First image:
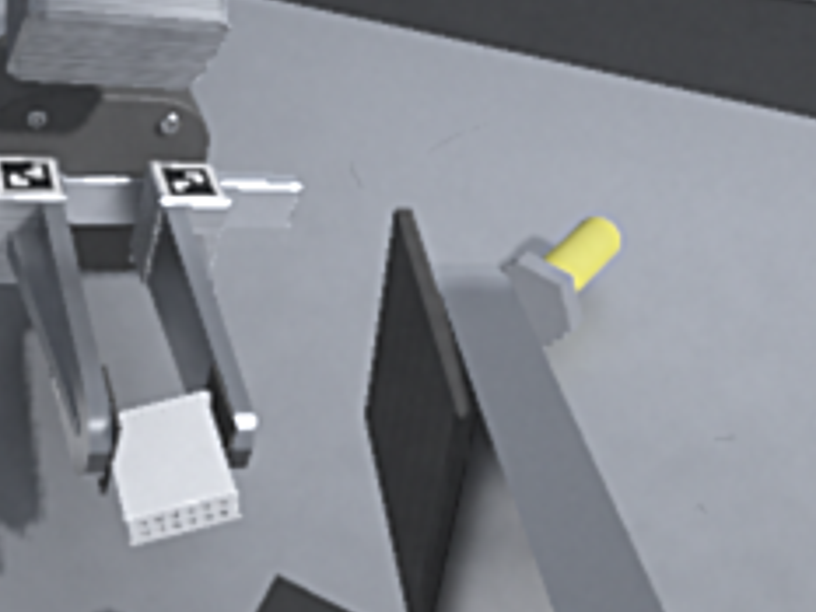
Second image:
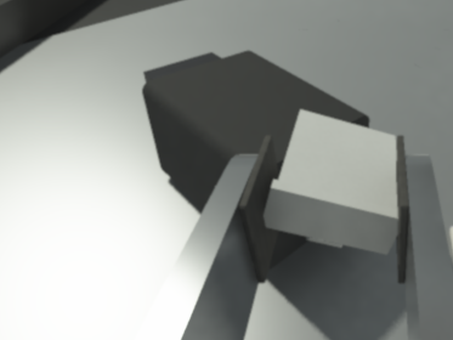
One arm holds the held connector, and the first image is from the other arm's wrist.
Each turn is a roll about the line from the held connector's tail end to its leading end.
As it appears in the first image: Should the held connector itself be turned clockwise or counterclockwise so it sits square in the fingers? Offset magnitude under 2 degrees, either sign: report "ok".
clockwise
